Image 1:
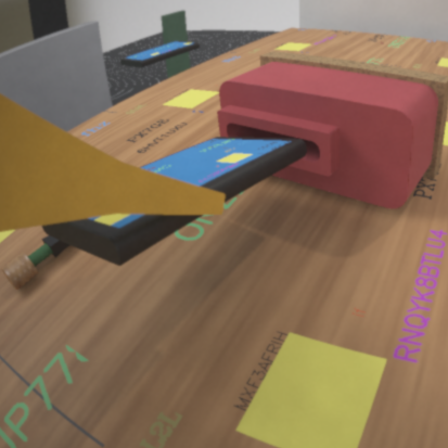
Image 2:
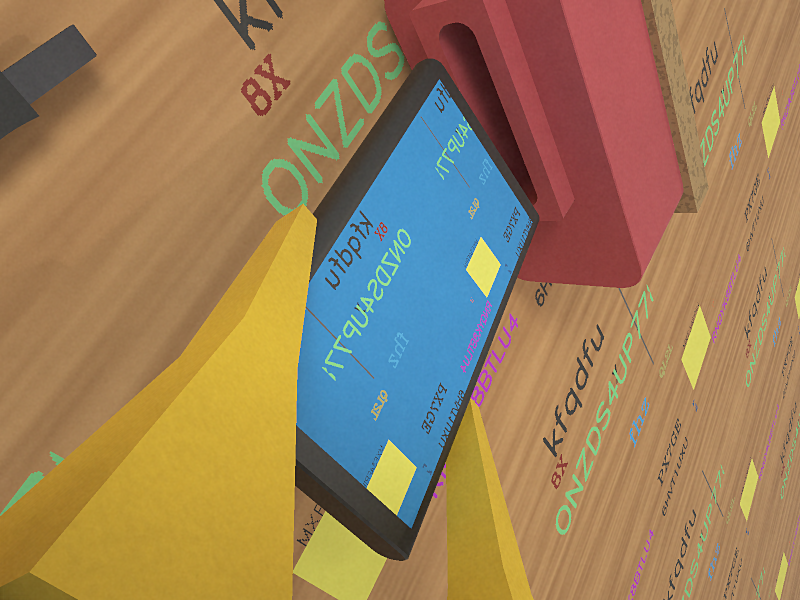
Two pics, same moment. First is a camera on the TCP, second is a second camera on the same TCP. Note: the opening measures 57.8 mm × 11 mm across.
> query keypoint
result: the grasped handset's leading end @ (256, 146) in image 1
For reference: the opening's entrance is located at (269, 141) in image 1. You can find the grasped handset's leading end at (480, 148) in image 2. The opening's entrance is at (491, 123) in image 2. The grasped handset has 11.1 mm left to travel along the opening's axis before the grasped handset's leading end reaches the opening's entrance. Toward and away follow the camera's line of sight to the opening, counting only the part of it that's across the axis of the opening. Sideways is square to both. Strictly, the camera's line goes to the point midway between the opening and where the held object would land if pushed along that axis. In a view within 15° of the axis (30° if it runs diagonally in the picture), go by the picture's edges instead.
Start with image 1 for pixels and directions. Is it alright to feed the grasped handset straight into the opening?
No. Tilt the grasped handset's rear end 6.3 deg down in the image and 7.0 deg away from the camera, pivoting on its tip. Turn it 9.4 deg clockwise, as seen from its rear end. Move the grasped handset 1.5 mm down in the image and 2.0 mm away from the camera. Then slide it straight in.
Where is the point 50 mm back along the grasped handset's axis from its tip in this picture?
(180, 181)
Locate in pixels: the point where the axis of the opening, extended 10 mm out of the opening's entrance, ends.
(257, 149)
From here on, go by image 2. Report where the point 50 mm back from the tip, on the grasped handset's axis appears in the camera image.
(410, 285)
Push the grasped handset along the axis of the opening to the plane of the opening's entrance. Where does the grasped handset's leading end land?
(499, 124)
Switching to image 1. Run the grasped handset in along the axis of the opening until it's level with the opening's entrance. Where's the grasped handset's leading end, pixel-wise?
(270, 137)
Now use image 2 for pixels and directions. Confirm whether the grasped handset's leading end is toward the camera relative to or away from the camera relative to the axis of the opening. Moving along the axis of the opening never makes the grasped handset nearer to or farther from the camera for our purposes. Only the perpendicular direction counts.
toward
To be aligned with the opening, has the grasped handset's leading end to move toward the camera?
no
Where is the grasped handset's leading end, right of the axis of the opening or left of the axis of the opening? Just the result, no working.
right
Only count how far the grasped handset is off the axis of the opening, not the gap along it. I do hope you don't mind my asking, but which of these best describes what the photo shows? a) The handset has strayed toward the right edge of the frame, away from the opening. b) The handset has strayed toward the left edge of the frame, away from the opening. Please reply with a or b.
a
